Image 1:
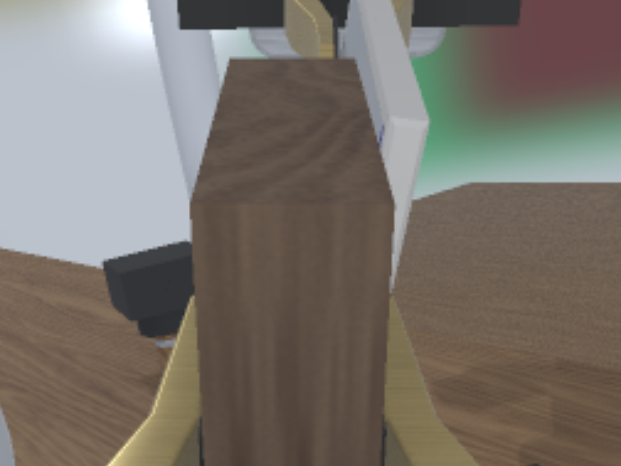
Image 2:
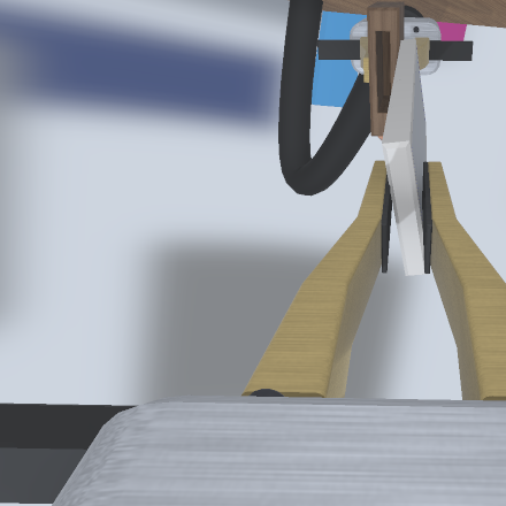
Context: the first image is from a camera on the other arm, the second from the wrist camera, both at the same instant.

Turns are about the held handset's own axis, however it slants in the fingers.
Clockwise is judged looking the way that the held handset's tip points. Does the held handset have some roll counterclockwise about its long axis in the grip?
Yes
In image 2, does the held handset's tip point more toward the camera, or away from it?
Away
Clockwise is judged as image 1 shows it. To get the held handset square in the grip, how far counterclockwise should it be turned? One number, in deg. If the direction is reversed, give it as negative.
8
